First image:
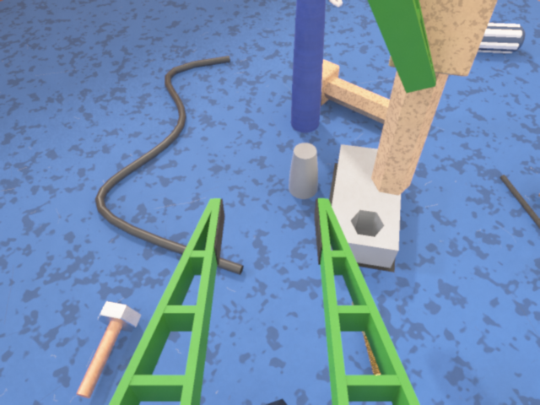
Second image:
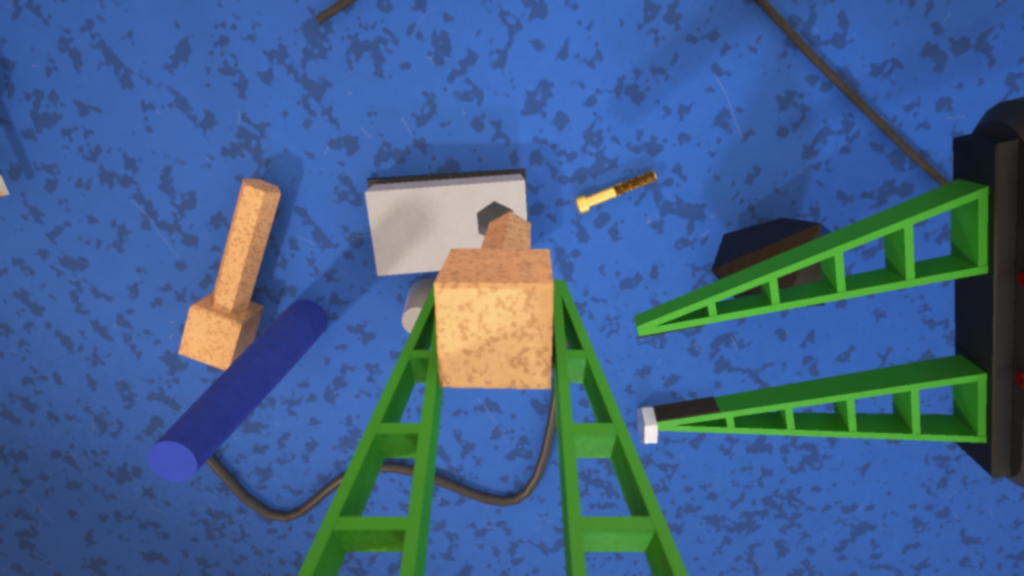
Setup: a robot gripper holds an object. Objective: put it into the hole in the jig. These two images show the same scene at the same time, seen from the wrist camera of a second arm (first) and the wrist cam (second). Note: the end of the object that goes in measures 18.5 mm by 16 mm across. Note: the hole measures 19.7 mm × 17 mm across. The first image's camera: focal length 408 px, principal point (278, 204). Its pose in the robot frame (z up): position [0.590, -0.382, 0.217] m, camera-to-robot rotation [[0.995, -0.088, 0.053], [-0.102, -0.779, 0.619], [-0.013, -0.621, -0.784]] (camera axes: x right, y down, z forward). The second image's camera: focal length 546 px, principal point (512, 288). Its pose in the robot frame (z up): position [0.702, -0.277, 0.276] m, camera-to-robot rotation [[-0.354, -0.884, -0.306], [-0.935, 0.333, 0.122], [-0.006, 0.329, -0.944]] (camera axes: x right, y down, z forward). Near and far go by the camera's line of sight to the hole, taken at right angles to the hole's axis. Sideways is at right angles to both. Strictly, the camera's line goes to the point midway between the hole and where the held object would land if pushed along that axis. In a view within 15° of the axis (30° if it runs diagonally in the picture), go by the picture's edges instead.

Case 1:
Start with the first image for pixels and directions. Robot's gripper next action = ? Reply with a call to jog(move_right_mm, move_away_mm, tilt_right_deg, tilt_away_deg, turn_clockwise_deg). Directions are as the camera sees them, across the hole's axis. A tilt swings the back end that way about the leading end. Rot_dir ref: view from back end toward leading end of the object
jog(-4.9, 2.9, 1, -6, -3)
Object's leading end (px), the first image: (390, 182)
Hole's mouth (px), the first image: (367, 223)
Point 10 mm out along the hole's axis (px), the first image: (370, 213)
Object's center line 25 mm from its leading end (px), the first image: (401, 142)
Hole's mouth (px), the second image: (495, 221)
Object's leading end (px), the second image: (510, 234)
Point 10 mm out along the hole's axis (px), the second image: (496, 226)
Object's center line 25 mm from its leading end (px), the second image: (507, 251)
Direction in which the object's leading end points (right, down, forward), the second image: [0.03, -0.33, 0.94]
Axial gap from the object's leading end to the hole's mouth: 45 mm
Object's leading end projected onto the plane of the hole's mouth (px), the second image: (503, 212)
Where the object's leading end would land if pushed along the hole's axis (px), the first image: (374, 229)

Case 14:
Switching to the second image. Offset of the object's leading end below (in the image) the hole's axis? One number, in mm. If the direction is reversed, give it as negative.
-5

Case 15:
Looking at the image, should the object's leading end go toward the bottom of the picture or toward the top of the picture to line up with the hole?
Down
